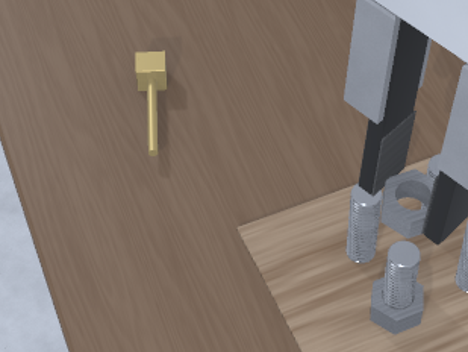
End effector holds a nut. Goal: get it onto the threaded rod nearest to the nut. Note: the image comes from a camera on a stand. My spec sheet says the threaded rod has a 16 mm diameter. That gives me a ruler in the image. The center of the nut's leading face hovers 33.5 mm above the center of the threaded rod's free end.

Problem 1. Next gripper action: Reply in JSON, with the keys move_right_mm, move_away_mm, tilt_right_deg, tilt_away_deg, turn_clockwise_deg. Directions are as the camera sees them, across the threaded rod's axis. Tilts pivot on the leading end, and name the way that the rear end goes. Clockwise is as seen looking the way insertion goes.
{"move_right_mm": 0.6, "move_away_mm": 0.6, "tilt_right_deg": -2, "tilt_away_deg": 2, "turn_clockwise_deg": 0}

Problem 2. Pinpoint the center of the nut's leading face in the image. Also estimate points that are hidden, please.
[409, 212]

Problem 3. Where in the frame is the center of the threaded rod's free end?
[404, 253]

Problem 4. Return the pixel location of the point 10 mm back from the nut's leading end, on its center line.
[412, 199]

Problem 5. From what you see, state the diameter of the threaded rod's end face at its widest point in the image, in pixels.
30 px

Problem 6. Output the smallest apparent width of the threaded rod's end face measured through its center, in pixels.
25 px

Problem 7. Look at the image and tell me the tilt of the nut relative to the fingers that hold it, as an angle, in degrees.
0.0°

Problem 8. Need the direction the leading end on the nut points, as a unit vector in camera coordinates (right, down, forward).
[-0.05, 0.59, 0.81]

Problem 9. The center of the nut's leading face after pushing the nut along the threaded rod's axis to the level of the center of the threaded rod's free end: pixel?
[403, 254]
